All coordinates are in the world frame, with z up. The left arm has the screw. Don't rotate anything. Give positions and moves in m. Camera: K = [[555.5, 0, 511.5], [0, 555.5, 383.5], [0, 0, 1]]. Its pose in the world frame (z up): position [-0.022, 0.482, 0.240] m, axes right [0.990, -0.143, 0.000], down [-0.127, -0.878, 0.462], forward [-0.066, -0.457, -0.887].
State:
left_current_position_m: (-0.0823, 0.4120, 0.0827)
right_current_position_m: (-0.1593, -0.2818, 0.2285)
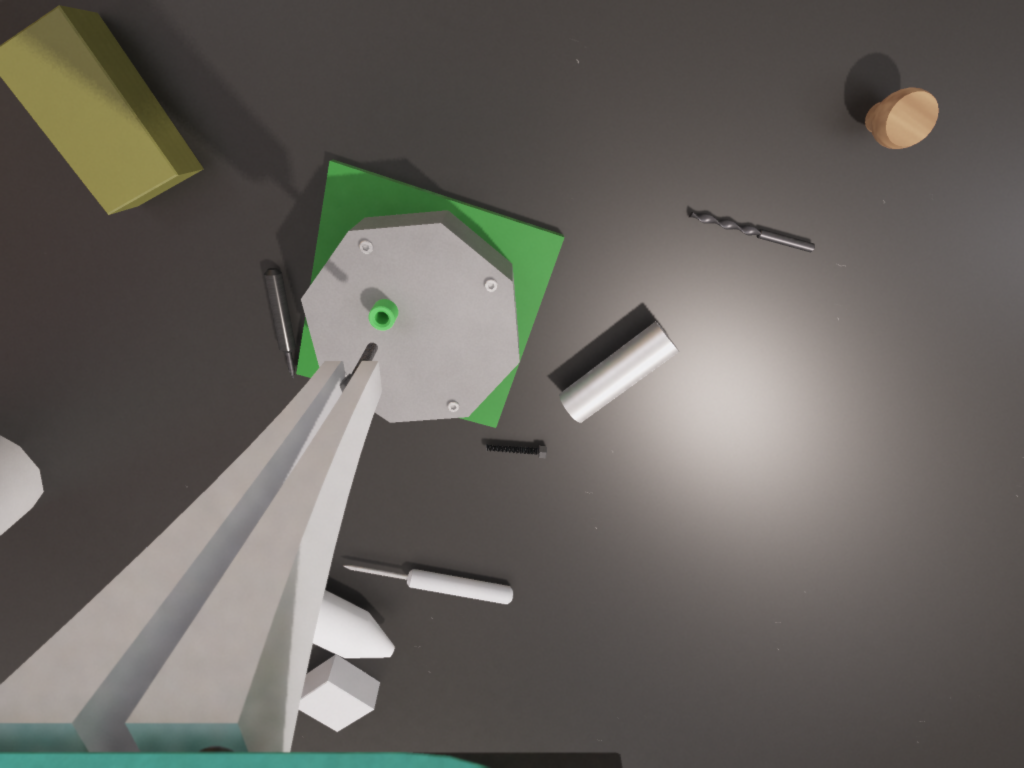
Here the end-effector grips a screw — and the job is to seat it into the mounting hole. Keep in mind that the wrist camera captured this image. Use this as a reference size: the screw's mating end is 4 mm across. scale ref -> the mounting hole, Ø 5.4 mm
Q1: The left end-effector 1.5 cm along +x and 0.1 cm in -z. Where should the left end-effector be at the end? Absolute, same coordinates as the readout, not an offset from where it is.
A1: (-0.0673, 0.4120, 0.0817)
